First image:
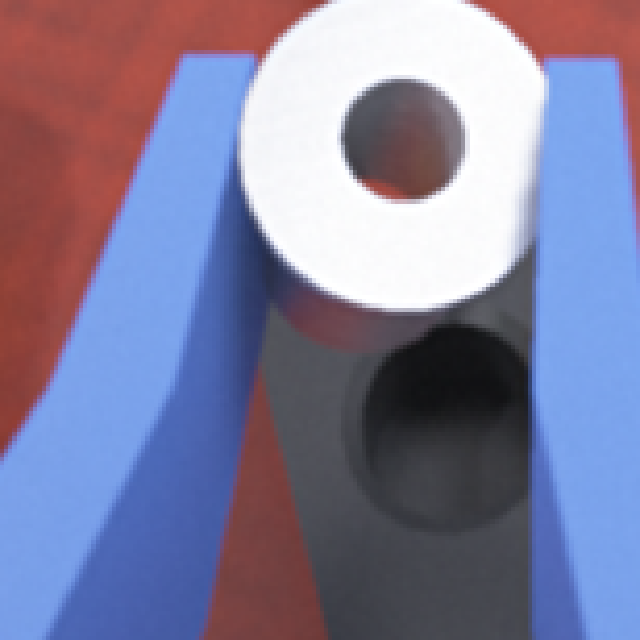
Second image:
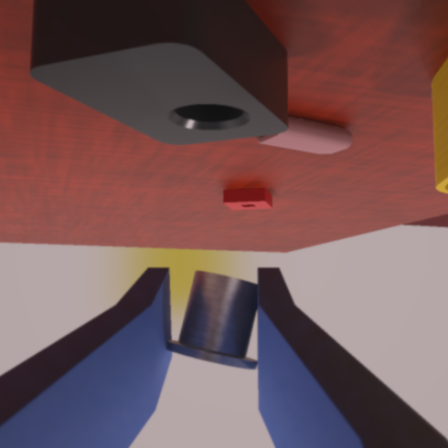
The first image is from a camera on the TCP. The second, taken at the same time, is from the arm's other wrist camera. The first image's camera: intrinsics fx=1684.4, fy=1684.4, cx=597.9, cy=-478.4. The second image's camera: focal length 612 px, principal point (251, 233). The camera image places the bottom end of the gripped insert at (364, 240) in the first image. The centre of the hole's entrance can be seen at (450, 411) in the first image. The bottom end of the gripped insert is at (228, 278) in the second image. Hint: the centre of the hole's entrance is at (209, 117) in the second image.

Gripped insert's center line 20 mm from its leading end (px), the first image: (403, 139)
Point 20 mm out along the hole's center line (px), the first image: (440, 339)
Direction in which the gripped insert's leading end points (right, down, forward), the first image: [-0.24, 0.67, 0.70]
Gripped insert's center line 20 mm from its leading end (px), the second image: (210, 357)
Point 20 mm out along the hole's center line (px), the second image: (208, 193)
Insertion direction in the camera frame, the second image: [0.00, -0.99, 0.13]
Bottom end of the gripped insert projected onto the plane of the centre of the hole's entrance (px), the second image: (229, 118)
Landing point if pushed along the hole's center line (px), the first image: (397, 407)

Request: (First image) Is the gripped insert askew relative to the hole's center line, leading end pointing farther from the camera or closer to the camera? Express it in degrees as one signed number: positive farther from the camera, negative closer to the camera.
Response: +4

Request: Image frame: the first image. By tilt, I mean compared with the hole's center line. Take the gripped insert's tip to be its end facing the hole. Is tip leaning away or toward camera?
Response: away

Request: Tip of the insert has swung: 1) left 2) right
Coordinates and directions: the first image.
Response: 1

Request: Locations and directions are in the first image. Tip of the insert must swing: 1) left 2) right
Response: 2

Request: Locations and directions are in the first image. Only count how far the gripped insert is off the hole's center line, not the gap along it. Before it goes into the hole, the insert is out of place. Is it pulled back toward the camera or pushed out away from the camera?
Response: Pushed out

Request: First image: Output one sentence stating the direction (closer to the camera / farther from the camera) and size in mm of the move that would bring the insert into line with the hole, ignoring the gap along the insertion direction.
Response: Move it 2 mm closer to the camera.

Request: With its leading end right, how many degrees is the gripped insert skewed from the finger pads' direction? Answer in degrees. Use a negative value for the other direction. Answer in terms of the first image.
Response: -13

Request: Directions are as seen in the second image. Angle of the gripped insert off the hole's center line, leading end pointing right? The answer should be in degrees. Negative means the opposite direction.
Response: +13

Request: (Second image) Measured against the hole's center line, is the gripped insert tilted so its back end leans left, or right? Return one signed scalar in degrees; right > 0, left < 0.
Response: -13
